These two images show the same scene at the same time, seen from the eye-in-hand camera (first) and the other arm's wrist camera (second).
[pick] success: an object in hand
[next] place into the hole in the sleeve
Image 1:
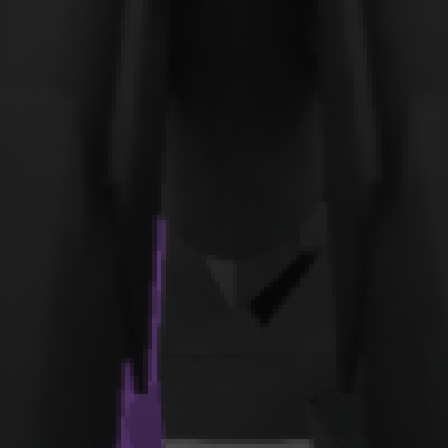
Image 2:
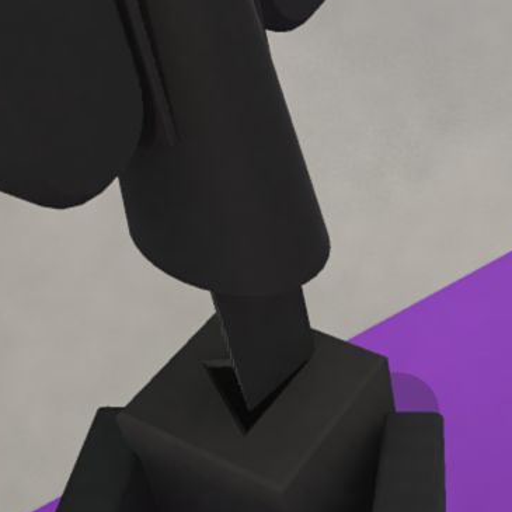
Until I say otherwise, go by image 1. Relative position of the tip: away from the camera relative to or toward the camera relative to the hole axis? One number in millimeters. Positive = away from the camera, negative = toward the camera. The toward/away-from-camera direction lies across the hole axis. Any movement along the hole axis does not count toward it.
0.1
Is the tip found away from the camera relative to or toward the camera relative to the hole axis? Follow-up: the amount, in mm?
Away, 0.1 mm
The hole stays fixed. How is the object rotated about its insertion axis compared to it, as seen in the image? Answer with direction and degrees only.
clockwise 8.2 degrees
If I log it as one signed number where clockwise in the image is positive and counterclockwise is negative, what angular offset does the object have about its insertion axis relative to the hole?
8.2°
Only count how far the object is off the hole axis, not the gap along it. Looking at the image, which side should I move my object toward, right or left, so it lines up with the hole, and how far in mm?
Right, 1.4 mm
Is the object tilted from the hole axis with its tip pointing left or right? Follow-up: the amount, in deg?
Right, 0.1 degrees
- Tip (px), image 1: (243, 273)
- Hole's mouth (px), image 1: (262, 275)
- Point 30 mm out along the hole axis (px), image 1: (266, 46)
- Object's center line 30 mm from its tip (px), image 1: (243, 43)
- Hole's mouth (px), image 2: (253, 383)
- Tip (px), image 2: (264, 370)
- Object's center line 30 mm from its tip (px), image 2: (184, 69)
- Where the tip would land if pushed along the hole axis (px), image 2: (264, 371)
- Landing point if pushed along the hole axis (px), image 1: (243, 274)
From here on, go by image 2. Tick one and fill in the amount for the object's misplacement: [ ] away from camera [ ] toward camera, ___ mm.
Away from camera, 0.9 mm
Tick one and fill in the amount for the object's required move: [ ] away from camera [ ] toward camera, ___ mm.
Toward camera, 0.9 mm
